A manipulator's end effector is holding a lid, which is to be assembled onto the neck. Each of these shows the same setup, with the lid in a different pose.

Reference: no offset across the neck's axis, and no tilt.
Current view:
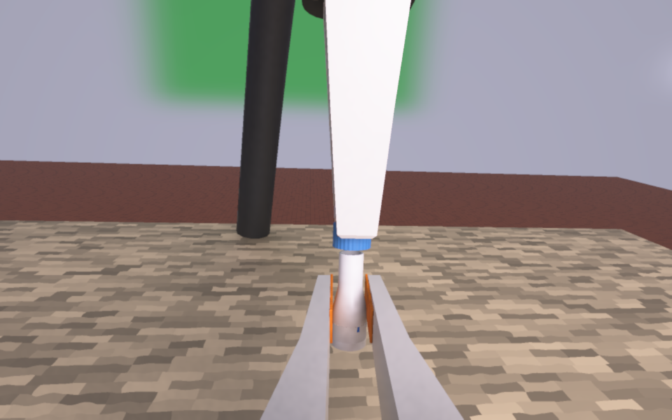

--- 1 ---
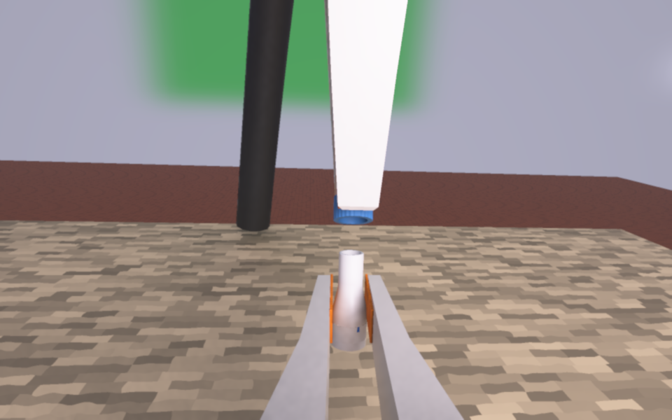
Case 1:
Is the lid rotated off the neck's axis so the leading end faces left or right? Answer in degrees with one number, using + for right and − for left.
+1.9

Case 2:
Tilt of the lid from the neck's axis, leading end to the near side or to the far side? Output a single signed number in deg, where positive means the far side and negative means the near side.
-20.9

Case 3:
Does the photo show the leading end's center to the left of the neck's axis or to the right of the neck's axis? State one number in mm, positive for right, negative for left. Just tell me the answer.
+0.3
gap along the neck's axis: 17.0 mm

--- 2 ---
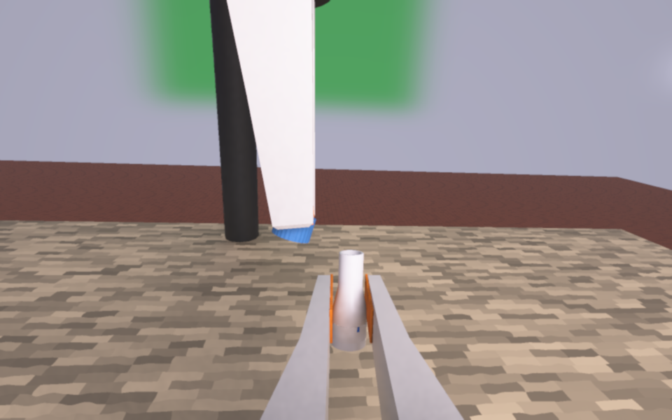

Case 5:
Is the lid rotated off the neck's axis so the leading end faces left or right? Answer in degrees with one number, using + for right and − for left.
-15.8

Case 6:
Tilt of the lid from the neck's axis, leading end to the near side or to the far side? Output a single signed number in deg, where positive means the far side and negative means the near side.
+0.7

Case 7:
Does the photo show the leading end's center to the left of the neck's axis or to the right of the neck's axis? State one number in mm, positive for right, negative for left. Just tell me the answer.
-30.9

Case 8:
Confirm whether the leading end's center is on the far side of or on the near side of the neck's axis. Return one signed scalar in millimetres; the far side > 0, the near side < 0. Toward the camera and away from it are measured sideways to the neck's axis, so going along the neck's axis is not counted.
-1.7
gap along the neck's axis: 8.0 mm

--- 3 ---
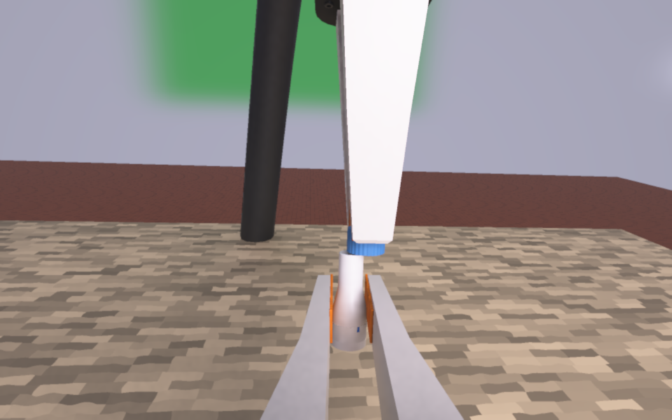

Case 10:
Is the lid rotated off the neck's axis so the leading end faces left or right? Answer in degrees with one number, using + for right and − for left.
-0.2

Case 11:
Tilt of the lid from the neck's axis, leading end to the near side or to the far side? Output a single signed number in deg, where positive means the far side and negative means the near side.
+1.5

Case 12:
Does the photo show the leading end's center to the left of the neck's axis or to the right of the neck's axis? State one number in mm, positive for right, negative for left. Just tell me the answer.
+7.2
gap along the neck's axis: 0.9 mm

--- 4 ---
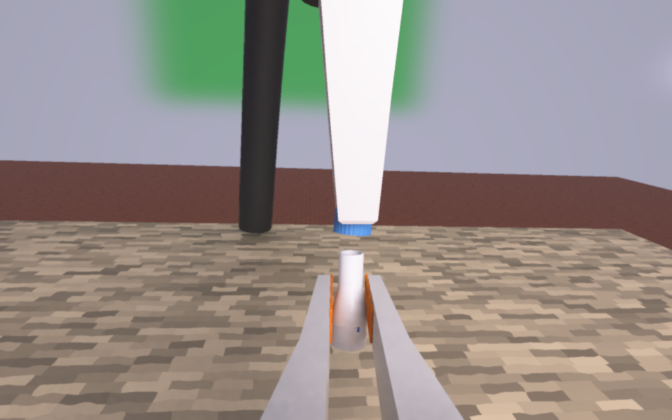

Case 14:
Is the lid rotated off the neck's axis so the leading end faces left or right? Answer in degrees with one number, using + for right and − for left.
-3.1

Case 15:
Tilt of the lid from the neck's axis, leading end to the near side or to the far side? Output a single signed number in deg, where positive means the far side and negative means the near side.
-1.8

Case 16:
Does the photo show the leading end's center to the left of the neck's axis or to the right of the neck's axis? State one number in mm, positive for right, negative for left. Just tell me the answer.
0.0
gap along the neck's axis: 9.9 mm

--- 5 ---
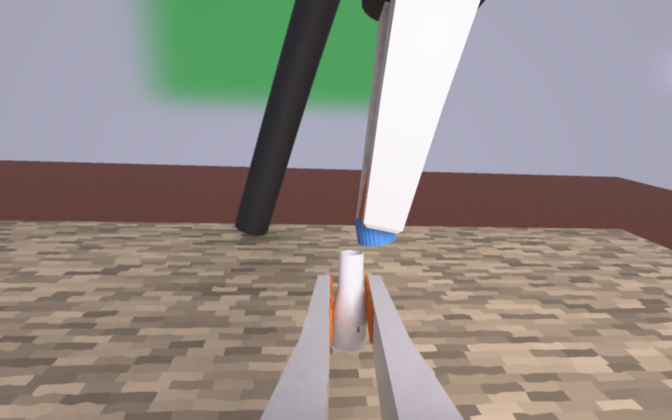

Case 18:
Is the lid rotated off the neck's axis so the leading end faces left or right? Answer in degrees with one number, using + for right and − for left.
+10.6

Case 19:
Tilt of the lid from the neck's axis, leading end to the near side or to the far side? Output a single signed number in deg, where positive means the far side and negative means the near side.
+4.5

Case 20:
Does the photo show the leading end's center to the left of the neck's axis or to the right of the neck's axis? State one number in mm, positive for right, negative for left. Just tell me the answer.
+12.7
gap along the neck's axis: 6.5 mm
